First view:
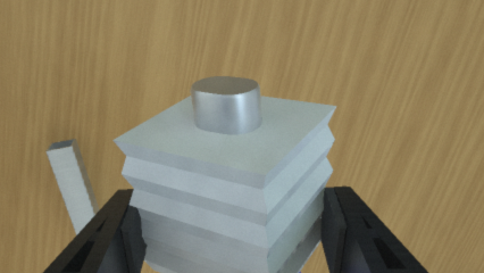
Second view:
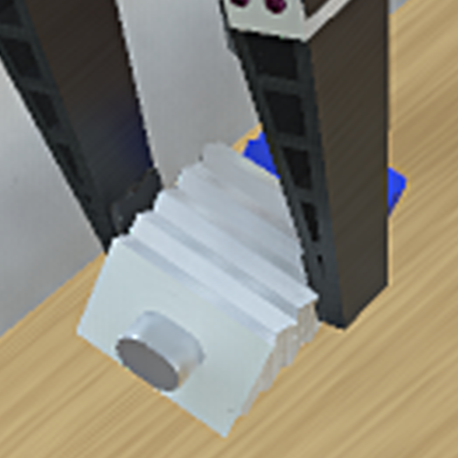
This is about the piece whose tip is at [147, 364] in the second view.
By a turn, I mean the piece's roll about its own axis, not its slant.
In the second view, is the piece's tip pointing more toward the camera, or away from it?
toward

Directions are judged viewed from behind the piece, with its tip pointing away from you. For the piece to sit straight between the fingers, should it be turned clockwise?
yes
